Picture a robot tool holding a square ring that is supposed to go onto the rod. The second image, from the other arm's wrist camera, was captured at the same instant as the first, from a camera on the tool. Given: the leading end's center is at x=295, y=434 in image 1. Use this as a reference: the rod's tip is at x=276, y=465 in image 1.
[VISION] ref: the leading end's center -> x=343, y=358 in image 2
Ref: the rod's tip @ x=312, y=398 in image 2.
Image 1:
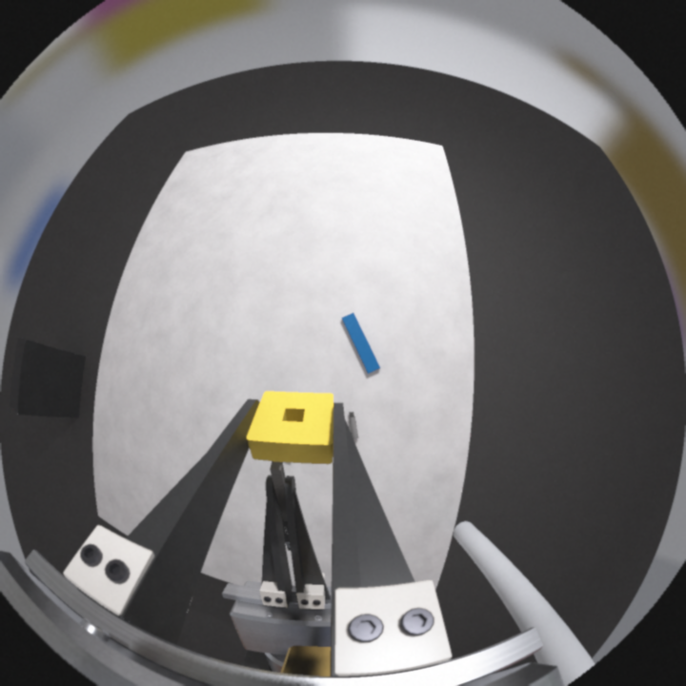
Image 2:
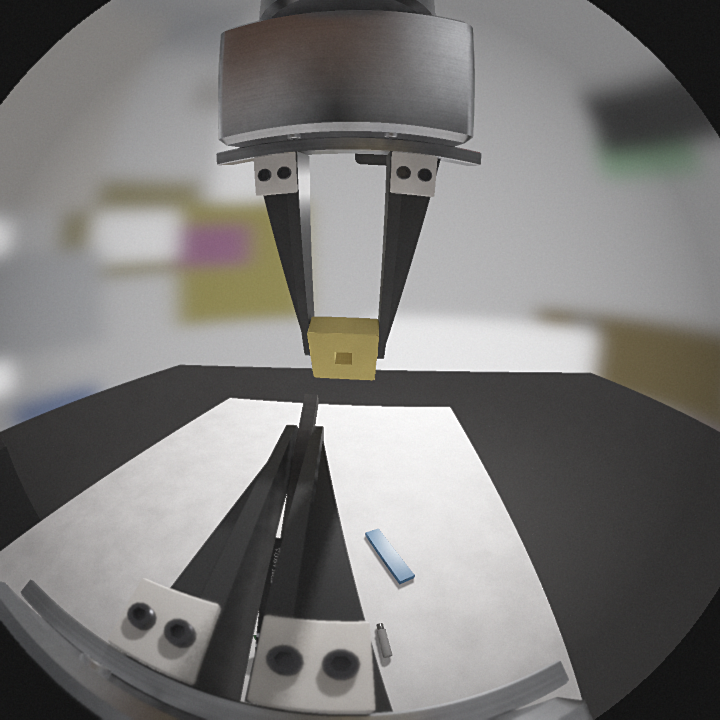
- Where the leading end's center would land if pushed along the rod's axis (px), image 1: x=299, y=467
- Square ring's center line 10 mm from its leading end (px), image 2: x=344, y=344
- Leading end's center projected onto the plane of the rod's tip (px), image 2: x=339, y=399
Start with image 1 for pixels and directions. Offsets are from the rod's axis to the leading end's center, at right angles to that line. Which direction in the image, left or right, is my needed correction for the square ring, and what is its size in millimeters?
Left, 12.1 mm
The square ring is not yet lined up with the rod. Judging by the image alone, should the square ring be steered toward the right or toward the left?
Toward the left
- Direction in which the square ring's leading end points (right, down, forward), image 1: [-0.02, 0.91, 0.42]
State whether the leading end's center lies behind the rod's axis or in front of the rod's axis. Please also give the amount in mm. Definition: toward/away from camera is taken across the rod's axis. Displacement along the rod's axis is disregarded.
In front, 3.7 mm
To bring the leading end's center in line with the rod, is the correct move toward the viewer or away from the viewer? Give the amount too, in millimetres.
Away, 3.7 mm
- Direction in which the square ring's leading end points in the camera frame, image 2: [-0.06, 0.75, -0.66]
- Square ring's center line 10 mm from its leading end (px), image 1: x=294, y=419
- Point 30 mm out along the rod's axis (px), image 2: x=320, y=351
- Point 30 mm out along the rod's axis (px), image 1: x=268, y=425
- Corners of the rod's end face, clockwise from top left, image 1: x=271, y=460, x=282, y=461, x=280, y=470, x=269, y=469
